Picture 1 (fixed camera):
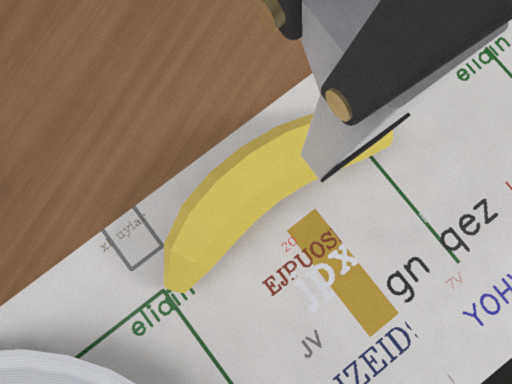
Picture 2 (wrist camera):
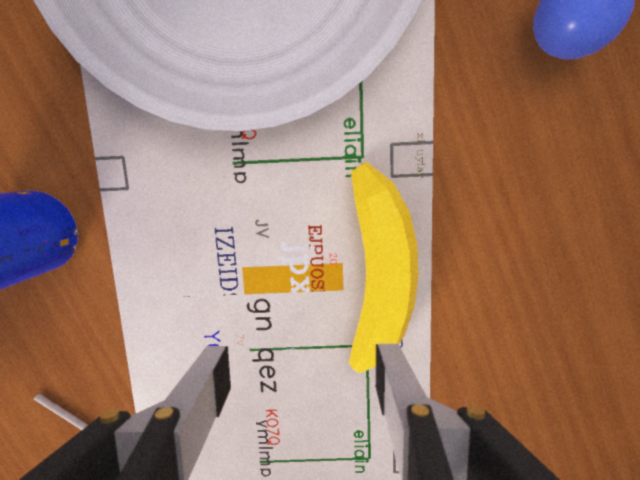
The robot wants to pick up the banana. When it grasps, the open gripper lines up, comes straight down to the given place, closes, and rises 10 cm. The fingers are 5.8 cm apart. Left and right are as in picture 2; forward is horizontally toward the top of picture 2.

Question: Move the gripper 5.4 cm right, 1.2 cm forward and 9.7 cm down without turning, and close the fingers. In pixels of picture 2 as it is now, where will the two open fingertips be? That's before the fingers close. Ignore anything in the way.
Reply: (348, 271) and (438, 269)

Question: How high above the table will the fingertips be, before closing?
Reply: 1.0 cm

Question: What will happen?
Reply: It's held firmly, and lifts cleanly.
